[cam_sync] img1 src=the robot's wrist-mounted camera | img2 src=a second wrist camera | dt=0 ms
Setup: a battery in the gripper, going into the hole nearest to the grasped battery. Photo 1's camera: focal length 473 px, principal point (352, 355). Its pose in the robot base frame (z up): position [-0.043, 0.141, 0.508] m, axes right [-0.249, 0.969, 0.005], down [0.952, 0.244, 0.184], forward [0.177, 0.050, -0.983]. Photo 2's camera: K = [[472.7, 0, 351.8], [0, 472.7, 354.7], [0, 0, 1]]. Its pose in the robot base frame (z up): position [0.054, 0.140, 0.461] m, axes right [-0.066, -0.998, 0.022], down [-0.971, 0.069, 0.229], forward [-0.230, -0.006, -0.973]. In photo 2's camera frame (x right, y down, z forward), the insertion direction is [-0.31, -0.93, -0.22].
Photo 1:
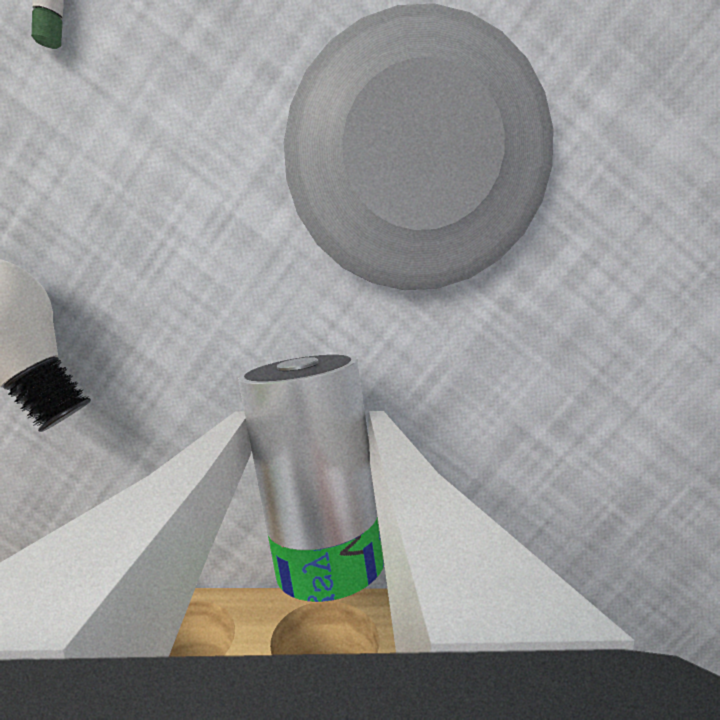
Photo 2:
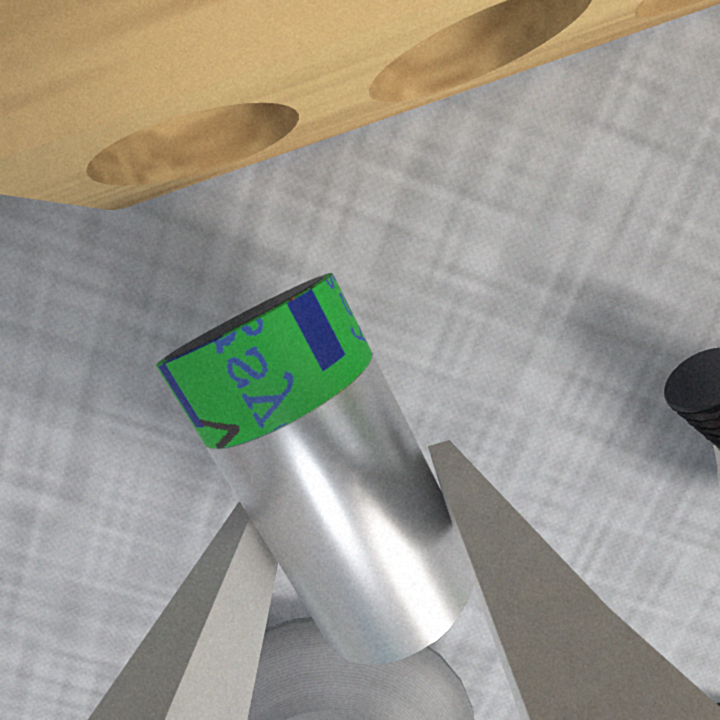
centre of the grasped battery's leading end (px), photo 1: (330, 564)
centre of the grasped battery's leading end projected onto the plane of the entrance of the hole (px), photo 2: (183, 150)
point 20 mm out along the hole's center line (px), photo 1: (324, 582)
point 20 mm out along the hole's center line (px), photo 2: (243, 269)
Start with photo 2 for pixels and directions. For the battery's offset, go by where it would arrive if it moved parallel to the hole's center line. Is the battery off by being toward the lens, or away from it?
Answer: Toward the lens, 1.7 mm.
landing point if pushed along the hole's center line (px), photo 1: (331, 644)
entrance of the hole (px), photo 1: (325, 639)
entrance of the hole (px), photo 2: (198, 149)
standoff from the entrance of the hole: 27.4 mm
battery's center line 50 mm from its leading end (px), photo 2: (373, 544)
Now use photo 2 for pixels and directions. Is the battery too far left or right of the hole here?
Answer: left
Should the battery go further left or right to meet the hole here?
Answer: right
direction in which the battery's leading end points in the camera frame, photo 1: [0.14, 0.97, 0.17]
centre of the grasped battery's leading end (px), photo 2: (245, 315)
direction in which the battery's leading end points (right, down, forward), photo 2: [-0.44, -0.87, -0.23]
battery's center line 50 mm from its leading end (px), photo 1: (304, 404)
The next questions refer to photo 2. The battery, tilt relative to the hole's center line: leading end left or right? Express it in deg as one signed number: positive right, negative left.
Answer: -8
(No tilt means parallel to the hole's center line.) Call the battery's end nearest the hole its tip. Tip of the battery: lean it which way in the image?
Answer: Right
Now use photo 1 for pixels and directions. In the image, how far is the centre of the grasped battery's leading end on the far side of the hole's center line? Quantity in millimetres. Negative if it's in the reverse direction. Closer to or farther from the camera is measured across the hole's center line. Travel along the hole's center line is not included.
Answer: -2.2
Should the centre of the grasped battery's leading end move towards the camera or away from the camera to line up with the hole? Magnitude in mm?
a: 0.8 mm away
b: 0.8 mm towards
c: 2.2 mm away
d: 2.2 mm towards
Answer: c
